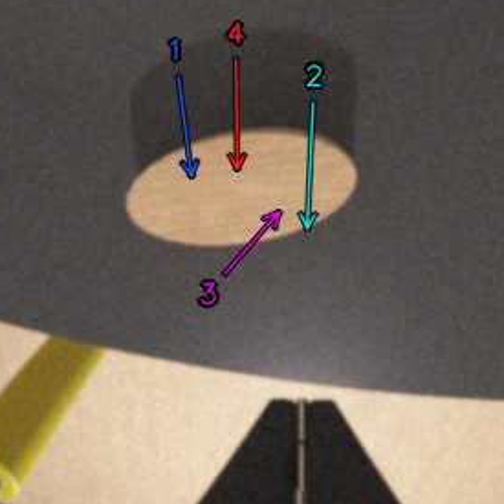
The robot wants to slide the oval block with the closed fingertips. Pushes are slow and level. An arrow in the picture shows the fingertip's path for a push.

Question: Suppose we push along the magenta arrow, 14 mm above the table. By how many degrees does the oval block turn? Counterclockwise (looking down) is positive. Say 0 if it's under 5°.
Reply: 17
